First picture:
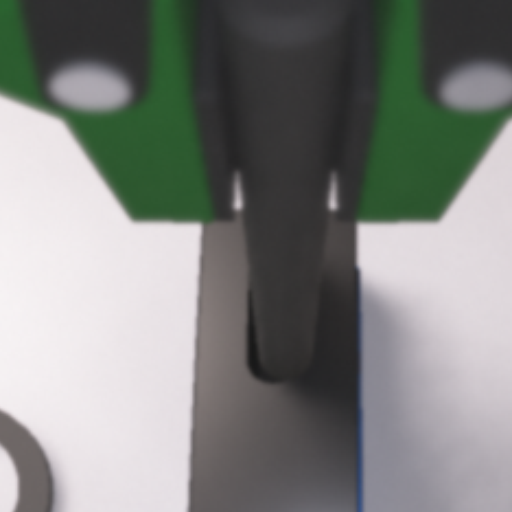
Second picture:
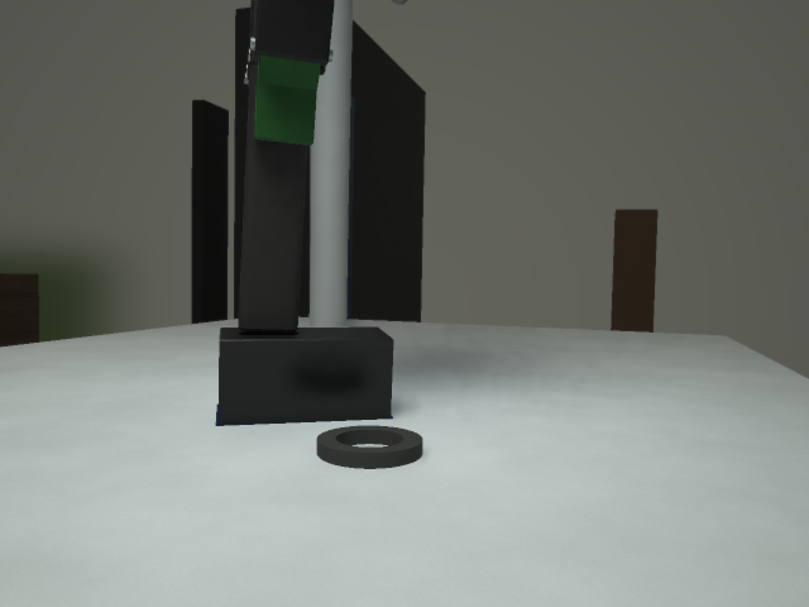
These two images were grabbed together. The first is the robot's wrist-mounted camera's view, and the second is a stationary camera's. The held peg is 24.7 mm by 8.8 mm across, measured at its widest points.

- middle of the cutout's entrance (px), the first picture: (273, 313)
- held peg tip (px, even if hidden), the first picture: (285, 310)
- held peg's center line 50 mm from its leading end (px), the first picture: (285, 201)
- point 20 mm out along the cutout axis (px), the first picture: (266, 274)
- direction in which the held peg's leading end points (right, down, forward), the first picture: [0.00, 0.44, 0.90]
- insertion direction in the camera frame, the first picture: [0.05, 0.48, 0.88]
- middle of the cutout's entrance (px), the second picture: (269, 333)
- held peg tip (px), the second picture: (268, 330)
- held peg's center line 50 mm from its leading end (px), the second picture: (274, 211)
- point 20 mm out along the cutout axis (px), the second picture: (269, 285)
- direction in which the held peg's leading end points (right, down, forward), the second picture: [-0.06, 1.00, 0.07]
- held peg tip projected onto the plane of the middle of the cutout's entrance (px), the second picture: (268, 332)
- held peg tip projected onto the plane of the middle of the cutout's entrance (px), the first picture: (285, 311)

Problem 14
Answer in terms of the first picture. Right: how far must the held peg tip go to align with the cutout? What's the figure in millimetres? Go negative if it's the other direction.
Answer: -2

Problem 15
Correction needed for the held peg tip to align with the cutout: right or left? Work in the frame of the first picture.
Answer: left

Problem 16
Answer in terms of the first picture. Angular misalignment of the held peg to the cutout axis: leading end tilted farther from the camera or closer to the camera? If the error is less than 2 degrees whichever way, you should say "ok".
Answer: farther

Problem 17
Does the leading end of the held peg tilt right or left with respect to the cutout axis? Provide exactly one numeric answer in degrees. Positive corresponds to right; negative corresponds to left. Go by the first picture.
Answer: -2

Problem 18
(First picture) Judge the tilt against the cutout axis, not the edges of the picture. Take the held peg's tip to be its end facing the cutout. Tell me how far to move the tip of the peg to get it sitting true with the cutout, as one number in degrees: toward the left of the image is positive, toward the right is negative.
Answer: -2°

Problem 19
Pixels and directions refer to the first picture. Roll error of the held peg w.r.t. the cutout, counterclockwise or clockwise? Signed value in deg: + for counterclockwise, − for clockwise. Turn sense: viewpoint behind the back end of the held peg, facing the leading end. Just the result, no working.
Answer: 1

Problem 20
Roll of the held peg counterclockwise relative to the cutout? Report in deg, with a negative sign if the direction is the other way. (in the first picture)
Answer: 1

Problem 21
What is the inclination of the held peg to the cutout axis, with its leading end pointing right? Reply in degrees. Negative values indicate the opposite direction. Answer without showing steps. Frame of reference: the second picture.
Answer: -2

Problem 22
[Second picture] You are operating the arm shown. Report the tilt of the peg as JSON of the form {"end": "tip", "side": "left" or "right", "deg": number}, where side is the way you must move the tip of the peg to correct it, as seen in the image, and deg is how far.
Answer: {"end": "tip", "side": "right", "deg": 2}
